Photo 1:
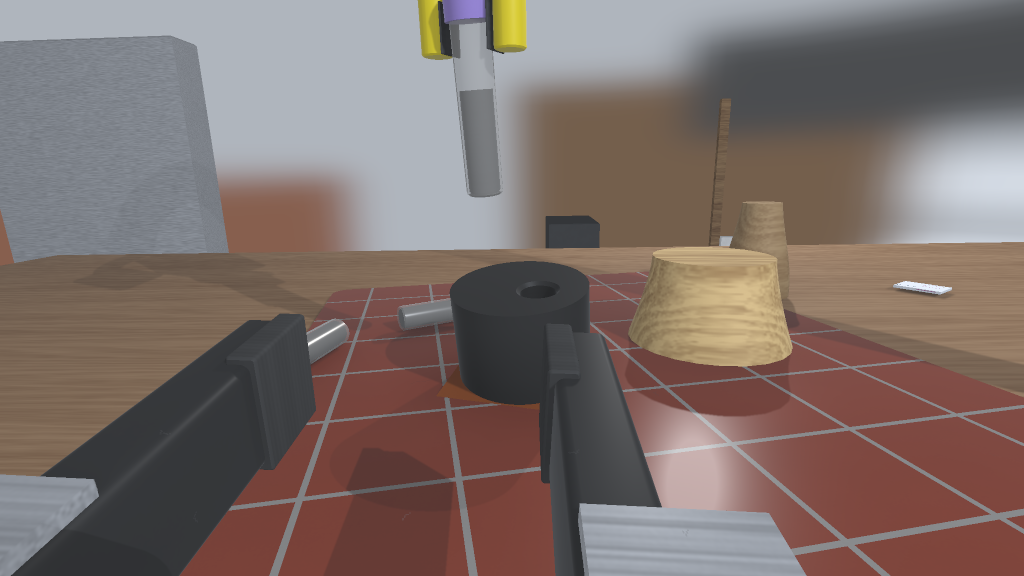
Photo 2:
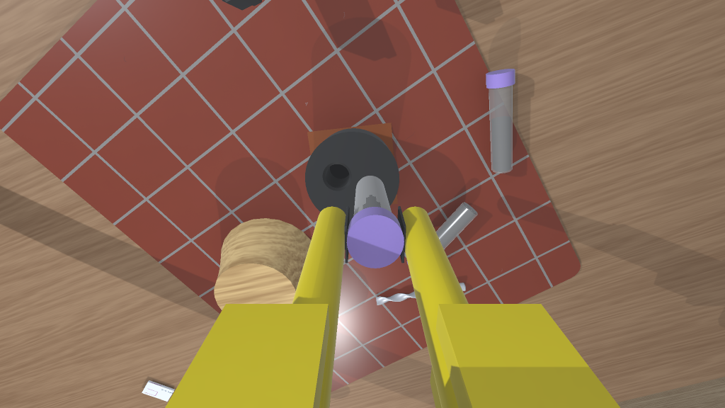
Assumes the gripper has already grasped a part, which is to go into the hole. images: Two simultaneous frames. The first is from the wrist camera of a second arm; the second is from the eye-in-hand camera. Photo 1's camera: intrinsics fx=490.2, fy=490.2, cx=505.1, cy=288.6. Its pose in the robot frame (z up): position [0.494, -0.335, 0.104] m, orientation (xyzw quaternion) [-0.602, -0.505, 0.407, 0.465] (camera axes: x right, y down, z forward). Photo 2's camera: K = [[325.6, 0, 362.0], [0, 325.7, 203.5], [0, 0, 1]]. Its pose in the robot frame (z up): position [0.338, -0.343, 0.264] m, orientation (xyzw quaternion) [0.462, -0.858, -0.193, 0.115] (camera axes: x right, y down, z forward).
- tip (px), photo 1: (485, 193)
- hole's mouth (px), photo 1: (538, 289)
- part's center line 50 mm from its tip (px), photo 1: (474, 71)
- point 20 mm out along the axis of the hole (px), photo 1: (535, 248)
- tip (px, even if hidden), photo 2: (370, 189)
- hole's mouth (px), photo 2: (337, 176)
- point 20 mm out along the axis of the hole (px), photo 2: (334, 182)
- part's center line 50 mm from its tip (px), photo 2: (372, 216)
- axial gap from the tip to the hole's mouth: 44.9 mm
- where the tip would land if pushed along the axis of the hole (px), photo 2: (368, 174)
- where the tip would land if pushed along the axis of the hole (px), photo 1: (493, 286)
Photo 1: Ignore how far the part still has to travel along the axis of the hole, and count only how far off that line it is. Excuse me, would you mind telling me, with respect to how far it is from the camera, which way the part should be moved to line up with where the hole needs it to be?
Nearer the camera
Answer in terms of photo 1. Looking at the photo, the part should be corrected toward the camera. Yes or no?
Yes
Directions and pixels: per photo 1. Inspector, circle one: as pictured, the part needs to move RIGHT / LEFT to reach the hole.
Right
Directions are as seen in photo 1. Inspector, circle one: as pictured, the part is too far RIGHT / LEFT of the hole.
Left
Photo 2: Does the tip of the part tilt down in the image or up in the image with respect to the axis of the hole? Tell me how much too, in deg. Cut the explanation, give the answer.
0°
